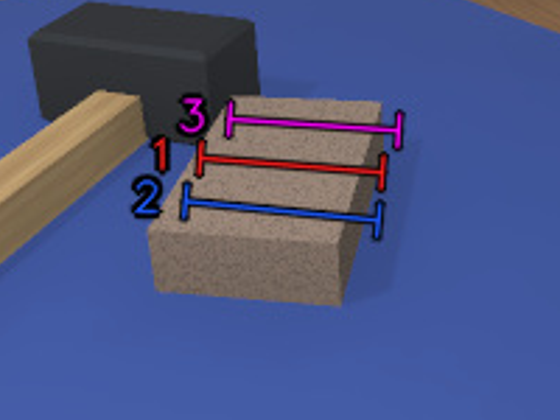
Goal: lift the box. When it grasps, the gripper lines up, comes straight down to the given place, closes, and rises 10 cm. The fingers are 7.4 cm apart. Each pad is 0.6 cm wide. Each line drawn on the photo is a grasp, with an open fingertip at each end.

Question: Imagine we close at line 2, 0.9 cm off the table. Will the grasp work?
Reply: Yes
